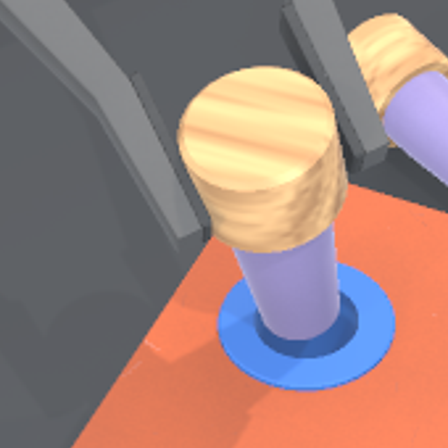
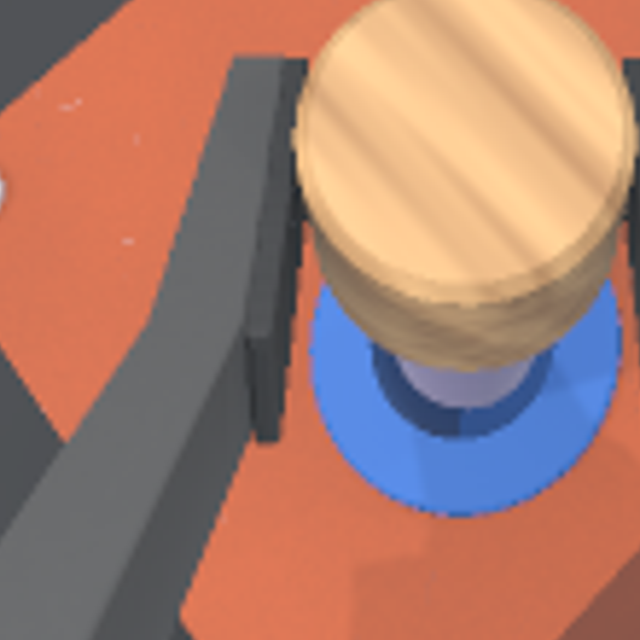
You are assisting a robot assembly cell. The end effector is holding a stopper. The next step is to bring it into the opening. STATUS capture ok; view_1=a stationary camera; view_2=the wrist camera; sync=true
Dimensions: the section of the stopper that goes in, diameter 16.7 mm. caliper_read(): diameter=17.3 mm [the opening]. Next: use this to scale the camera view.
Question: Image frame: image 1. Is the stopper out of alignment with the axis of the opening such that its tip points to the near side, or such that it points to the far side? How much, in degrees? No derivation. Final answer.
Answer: 7.9 degrees to the far side
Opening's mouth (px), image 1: [306, 319]
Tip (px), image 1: [300, 307]
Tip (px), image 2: [465, 332]
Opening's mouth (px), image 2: [461, 336]
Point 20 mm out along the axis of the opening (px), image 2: [417, 282]
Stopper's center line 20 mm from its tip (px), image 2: [465, 257]
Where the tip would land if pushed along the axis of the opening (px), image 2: [471, 339]
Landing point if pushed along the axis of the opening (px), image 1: [300, 320]
